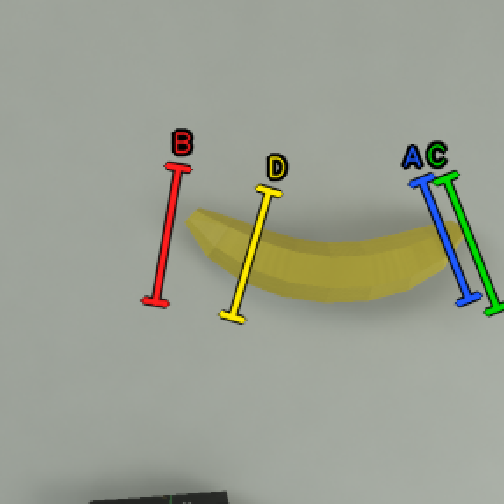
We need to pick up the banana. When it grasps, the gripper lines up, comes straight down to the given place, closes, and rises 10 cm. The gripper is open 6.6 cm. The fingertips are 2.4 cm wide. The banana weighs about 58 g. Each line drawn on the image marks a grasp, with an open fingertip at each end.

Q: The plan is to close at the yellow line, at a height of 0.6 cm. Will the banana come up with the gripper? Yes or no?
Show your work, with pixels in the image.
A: Open fingertips: (232, 317) and (269, 191)
Way in: clear.
The fingers overlap it by 1.9 cm from their tips.
Width at the pads: 2.9 cm
Once gripped, the pads press on it head-on.
Weight: about 58 g
Center of mass: (325, 260), 3.7 cm horizontally from the middle of where it's gripped
The pads can hold that.
Answer: Yes
